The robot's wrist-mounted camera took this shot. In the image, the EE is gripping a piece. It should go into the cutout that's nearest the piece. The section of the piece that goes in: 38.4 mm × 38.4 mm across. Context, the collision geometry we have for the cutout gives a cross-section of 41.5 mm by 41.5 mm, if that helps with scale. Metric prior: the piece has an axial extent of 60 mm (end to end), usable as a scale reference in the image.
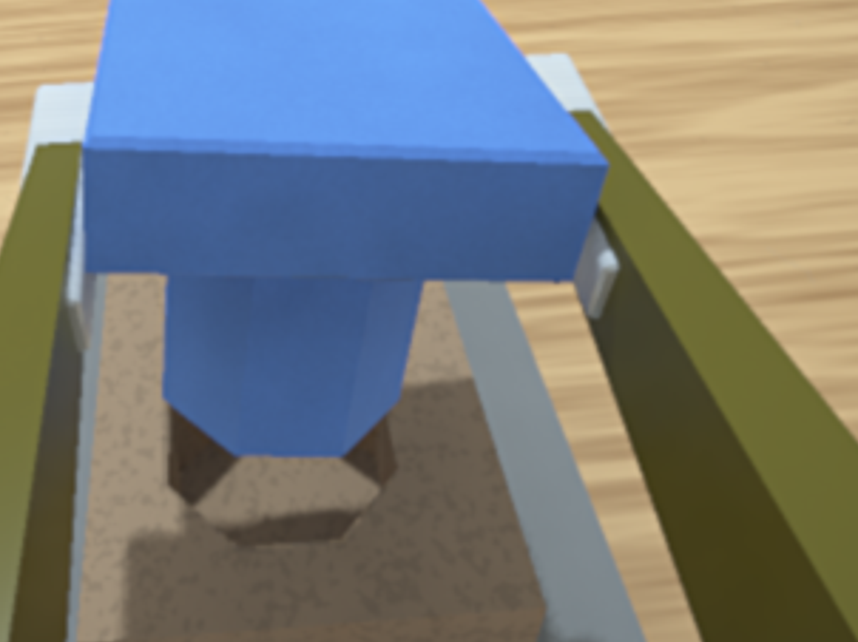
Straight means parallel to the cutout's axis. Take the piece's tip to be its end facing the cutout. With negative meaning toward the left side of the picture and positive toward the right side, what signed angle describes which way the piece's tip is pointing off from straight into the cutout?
-7°

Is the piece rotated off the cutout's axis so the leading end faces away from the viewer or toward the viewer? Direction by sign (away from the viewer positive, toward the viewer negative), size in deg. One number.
-8

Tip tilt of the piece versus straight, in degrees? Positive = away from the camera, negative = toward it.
-8°

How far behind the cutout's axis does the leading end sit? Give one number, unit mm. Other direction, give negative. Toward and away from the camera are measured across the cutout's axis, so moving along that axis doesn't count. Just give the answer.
-3.0

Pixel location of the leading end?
[276, 363]

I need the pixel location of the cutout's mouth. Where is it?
[278, 431]

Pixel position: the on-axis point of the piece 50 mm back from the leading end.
[309, 102]

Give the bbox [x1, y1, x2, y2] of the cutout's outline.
[167, 340, 394, 543]

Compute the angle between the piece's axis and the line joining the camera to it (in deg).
46°

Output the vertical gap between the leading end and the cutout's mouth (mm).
24.2 mm

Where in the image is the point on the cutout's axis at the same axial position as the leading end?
[274, 348]

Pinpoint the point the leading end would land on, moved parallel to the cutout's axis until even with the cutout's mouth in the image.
[280, 446]
